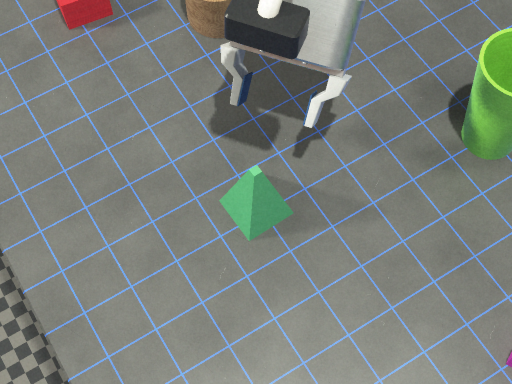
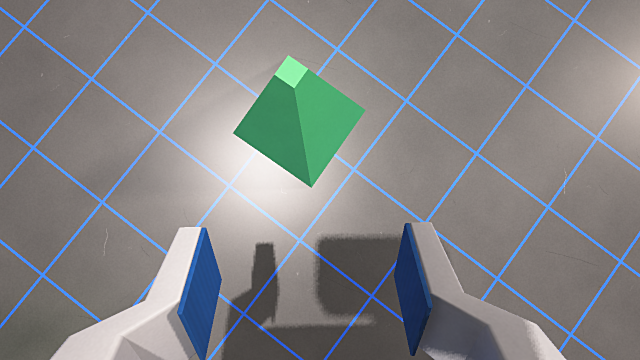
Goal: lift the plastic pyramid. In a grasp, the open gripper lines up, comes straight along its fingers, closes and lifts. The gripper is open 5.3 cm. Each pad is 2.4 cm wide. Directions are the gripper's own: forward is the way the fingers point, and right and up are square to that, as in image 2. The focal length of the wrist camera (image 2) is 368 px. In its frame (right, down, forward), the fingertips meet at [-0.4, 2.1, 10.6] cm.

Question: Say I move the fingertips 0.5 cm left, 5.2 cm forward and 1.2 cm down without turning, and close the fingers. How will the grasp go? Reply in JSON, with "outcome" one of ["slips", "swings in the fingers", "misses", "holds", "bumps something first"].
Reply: {"outcome": "slips"}
